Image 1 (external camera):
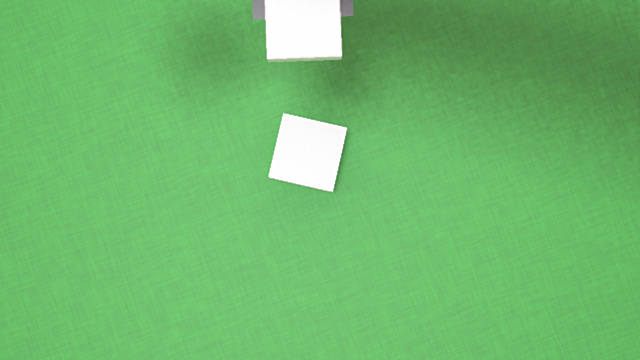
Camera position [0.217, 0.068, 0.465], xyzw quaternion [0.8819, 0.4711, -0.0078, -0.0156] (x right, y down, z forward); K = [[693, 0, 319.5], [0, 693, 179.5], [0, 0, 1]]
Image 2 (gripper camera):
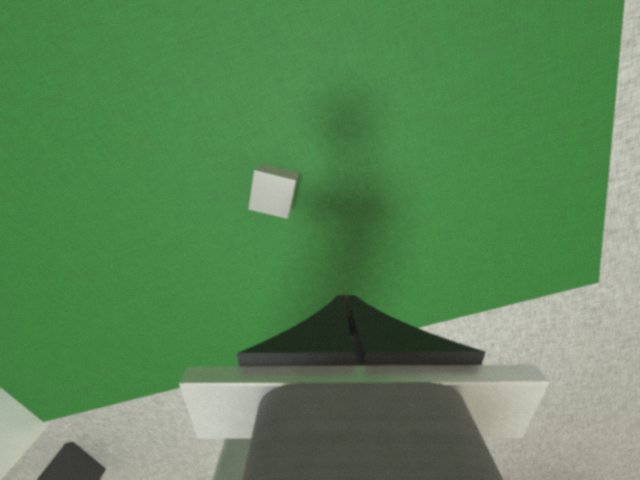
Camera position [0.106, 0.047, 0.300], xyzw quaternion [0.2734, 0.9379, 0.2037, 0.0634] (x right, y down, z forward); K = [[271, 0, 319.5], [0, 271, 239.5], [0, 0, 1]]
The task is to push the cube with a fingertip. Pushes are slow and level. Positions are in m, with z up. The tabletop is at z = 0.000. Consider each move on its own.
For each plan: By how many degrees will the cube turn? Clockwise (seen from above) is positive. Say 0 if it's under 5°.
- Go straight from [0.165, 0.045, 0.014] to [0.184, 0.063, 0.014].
-15
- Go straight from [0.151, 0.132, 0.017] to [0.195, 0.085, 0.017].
54
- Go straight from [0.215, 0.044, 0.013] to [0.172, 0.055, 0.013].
48
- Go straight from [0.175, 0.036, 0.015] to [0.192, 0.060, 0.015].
-16
